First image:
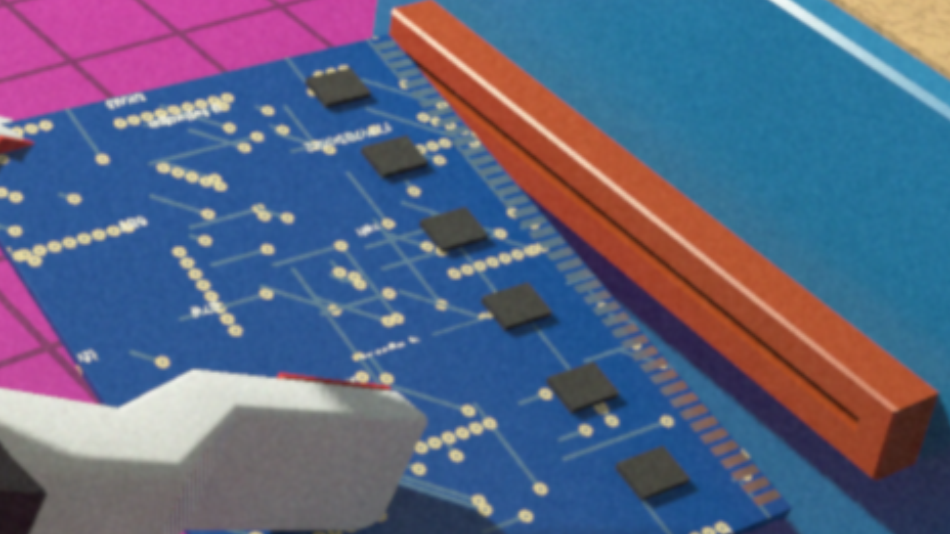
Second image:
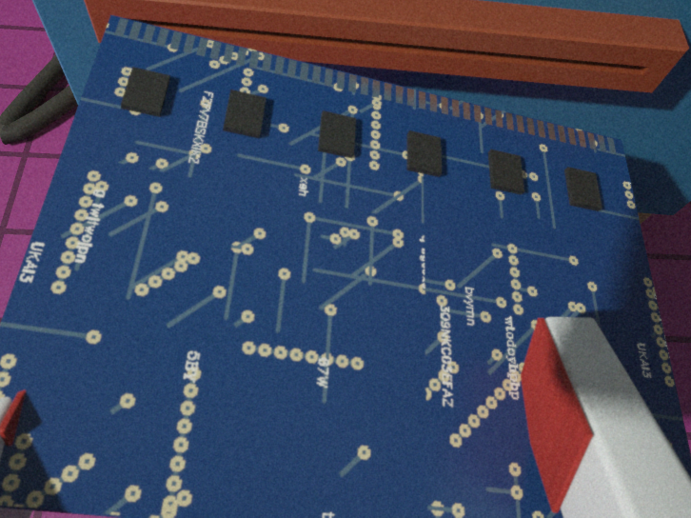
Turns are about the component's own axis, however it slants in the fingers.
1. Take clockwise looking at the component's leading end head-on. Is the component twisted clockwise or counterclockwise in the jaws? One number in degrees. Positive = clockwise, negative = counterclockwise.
-14.3

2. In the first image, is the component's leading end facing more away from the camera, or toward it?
Away

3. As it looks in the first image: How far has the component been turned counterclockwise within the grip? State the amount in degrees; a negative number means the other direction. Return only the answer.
-14.3

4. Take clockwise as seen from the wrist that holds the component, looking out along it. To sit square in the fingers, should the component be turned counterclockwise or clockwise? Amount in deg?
Counterclockwise, 14.3°
